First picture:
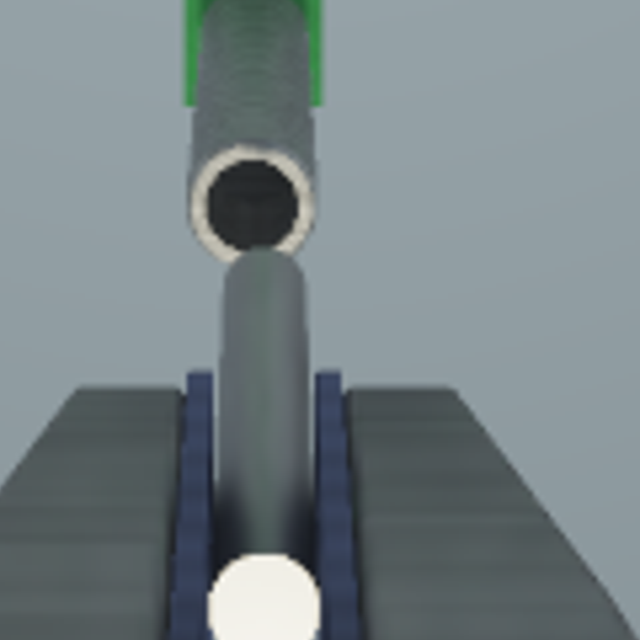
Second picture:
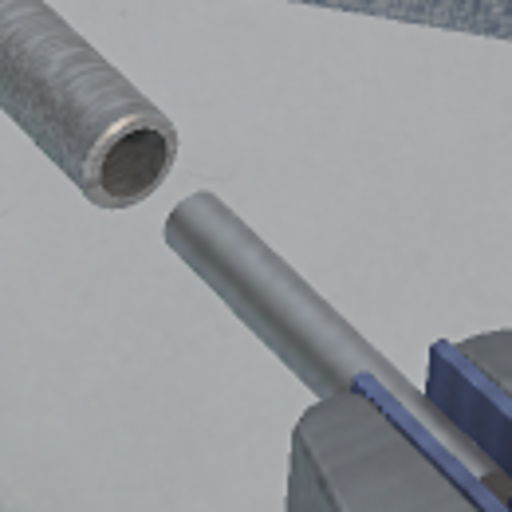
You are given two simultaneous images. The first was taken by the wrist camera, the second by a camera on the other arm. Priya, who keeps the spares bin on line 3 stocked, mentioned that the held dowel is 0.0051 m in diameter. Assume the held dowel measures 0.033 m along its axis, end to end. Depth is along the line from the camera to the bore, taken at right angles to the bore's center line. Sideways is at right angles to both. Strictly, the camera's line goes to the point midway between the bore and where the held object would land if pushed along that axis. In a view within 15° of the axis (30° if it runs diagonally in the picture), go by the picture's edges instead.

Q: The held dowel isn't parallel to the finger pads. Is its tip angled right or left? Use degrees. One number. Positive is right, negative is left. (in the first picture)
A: 0

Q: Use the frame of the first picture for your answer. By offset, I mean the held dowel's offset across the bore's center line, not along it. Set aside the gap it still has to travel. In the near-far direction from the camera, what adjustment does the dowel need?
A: Move it nearer the camera.

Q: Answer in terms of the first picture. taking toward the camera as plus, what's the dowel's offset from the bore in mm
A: -1 mm

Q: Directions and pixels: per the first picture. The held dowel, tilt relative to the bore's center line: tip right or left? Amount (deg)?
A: 0°

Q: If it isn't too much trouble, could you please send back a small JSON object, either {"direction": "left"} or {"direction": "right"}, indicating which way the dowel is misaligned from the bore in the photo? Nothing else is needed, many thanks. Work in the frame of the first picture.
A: {"direction": "right"}

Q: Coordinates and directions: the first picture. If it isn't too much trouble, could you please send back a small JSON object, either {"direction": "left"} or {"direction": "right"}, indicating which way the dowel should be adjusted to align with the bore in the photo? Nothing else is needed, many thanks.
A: {"direction": "left"}
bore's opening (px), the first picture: x=251, y=206
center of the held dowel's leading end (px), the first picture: x=264, y=288
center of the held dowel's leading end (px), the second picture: x=192, y=221
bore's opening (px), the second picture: x=133, y=163
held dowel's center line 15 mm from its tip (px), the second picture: x=314, y=340
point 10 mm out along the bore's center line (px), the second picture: x=206, y=235
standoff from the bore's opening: 9 mm
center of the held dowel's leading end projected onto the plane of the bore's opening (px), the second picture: x=125, y=154
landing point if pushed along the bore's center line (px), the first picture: x=264, y=223
